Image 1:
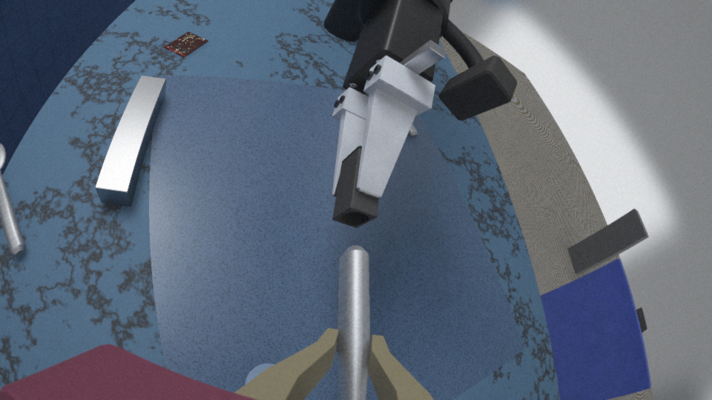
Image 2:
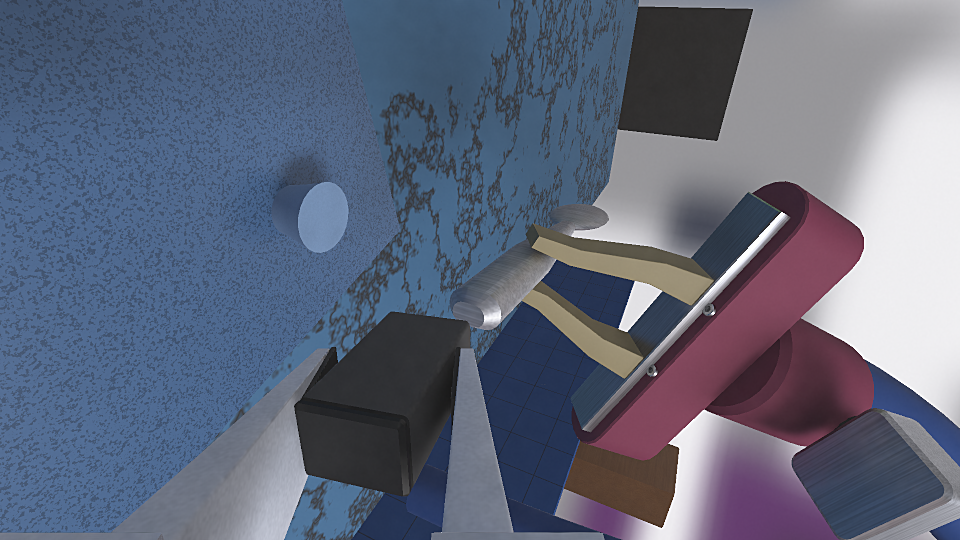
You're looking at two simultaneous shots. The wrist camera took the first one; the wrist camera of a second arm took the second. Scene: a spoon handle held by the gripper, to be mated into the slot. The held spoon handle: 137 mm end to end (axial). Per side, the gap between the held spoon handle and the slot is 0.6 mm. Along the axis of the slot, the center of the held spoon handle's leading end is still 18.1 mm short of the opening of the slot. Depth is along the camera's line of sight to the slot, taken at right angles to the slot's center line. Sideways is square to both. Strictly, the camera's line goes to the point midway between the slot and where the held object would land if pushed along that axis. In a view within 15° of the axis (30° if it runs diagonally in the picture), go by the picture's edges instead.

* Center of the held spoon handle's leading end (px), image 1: (354, 250)
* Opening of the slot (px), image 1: (354, 218)
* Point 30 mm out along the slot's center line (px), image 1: (346, 275)
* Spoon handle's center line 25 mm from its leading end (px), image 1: (353, 299)
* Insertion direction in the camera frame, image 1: [0.12, -0.88, 0.46]
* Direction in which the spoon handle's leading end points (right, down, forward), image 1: [0.01, -0.80, 0.60]
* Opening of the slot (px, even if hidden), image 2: (429, 344)
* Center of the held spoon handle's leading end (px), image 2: (468, 314)
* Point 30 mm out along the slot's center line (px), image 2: (465, 296)
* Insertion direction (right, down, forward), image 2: [-0.26, 0.34, -0.90]
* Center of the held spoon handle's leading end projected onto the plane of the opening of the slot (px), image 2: (447, 346)
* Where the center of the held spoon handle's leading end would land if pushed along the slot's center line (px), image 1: (358, 216)
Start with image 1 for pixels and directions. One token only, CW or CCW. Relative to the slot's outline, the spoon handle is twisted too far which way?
CCW
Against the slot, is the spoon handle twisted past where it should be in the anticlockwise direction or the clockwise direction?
anticlockwise
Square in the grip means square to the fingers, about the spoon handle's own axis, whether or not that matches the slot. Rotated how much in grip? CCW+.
-24°
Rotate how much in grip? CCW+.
+24°
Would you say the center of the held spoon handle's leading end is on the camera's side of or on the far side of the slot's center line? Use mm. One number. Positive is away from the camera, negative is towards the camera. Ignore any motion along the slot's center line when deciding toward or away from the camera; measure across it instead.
-4.0
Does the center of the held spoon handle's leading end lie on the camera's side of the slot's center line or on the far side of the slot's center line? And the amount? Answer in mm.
4.0 mm to the camera's side
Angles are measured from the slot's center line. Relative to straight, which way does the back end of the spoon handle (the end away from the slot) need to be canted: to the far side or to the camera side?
Far side
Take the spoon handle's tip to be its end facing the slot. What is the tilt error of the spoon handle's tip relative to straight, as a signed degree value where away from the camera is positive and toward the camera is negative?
+10°
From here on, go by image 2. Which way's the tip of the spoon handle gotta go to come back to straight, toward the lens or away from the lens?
Toward
